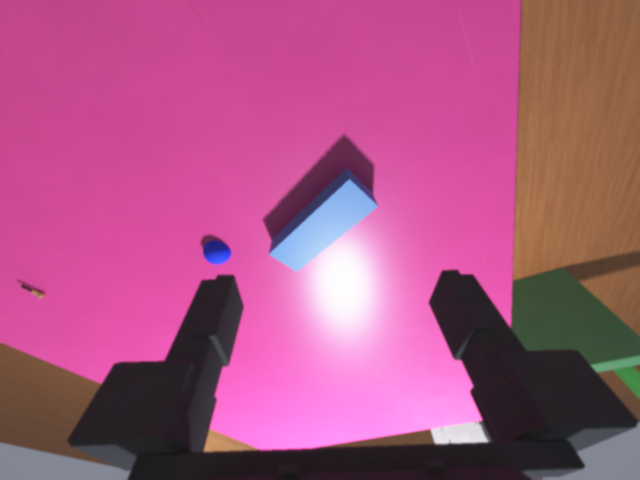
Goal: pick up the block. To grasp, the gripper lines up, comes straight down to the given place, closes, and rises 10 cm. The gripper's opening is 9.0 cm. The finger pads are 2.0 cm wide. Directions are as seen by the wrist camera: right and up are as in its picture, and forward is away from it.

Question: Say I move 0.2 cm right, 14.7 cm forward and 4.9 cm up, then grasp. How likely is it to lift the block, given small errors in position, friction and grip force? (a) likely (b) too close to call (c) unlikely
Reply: a

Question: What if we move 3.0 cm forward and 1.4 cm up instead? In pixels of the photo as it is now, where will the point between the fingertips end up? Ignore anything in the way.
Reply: (334, 255)

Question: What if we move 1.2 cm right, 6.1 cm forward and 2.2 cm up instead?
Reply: (348, 241)
